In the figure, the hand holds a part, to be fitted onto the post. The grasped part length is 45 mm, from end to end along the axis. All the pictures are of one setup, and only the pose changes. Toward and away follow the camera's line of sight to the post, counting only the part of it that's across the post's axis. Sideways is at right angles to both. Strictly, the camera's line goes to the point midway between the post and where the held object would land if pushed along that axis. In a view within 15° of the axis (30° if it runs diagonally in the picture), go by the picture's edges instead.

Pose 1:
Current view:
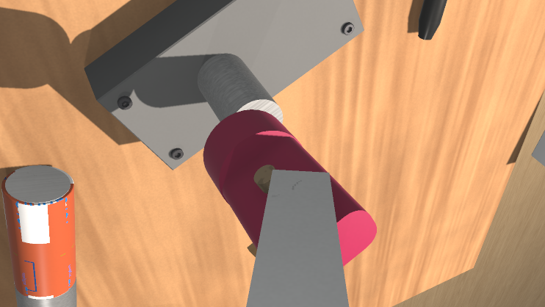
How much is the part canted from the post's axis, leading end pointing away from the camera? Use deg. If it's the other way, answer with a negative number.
8
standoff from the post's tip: 13.3 mm

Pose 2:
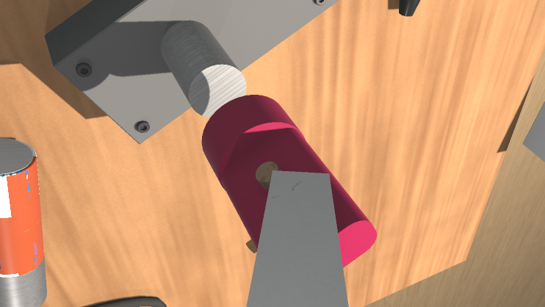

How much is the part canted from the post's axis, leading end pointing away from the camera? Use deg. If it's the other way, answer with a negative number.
0
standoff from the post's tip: 19.7 mm

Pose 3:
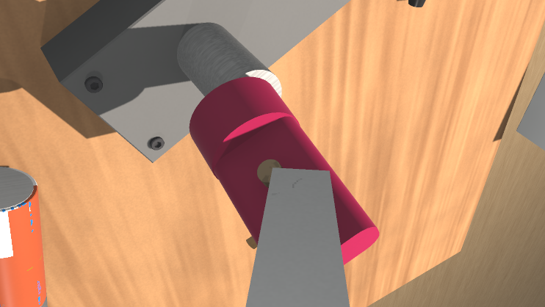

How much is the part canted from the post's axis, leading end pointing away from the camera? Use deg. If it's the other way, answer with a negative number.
-9
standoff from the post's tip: 2.4 mm

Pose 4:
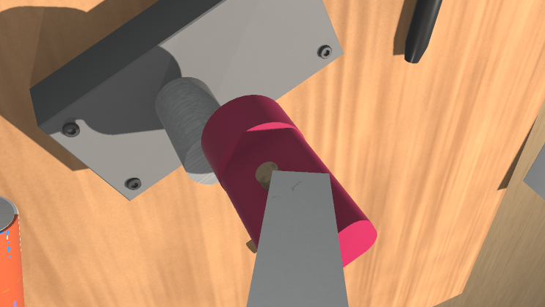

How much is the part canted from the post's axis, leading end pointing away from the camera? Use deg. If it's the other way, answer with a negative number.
0
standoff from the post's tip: 0.4 mm

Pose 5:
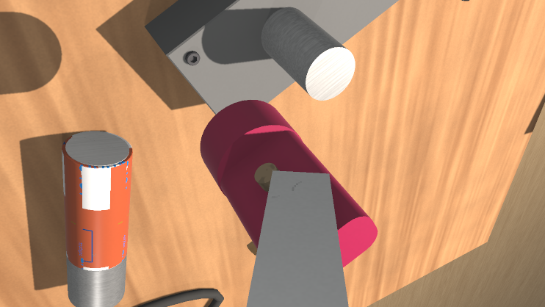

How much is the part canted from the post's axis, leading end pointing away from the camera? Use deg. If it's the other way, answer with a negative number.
4
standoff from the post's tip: 9.8 mm

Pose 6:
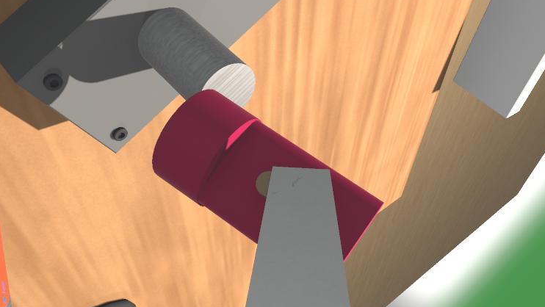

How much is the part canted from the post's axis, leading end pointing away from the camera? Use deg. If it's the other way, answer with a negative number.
-16
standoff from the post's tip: 6.5 mm
